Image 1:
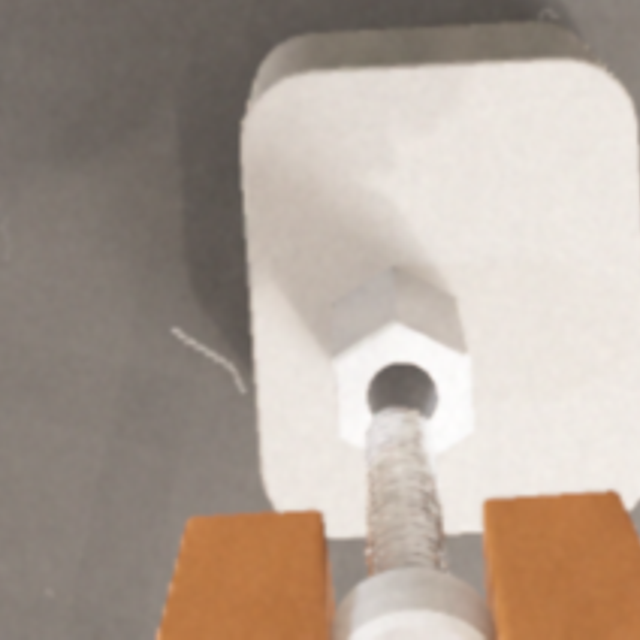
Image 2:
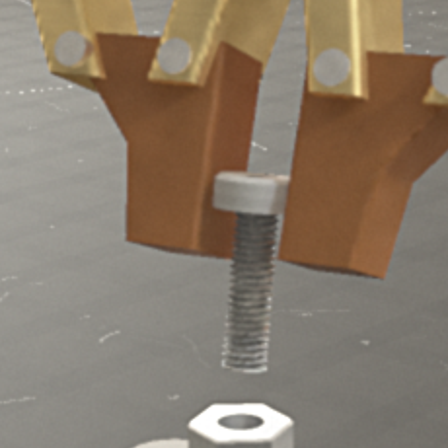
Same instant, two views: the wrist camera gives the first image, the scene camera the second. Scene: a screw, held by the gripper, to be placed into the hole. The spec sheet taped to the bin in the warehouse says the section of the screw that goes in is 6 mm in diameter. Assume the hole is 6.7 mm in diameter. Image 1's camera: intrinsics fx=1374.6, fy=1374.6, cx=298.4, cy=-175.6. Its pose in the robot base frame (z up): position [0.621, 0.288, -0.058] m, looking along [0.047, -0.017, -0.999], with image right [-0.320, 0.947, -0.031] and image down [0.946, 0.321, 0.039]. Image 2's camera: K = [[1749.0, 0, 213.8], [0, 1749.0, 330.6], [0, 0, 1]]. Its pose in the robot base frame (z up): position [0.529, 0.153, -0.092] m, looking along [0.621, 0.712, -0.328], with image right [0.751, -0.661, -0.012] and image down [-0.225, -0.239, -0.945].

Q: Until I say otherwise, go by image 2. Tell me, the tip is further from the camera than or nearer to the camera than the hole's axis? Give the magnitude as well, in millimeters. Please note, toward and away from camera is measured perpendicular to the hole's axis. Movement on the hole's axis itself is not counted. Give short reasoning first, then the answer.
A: Image 2: tip at (244, 368), hole at (240, 421)
Image 1: tip at (398, 436), hole at (402, 397)
Let g be the gap along the axis, d the offset away from image 2's camera, and s the offset to the right in image 2
s ≈ 0.5 mm
In image 2 it looks 6.8 mm out along the axis: 0.93 g + 0.38 d = 6.8
In image 1 it looks 3.0 mm out along the axis: 0.42 g + 0.83 d + 0.36 s = 3.0
Solving: g = 7.5 mm, d = -0.4 mm
=> nearer, 0.4 mm
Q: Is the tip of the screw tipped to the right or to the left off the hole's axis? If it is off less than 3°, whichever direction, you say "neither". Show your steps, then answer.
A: Tip at (244, 368)
20 mm back along its center line: (256, 215)
If it were straight, that would be at (243, 219)
The difference has a component of 13.7 px to the right
At about 7.89 px/mm, that's 13.7 / 7.89 = 1.7 mm
Its rear end leans asin(1.7 / 20) = 5° that way, so its tip points to the left
=> left
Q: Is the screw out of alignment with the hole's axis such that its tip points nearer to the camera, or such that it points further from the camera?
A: nearer
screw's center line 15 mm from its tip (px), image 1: (408, 574)
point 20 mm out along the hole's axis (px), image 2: (239, 276)
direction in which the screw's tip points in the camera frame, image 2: [-0.08, 0.98, 0.16]
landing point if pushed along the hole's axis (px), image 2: (244, 423)
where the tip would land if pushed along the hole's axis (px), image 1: (394, 395)
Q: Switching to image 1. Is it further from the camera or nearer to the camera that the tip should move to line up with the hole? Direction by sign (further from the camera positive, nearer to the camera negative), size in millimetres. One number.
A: 0.2
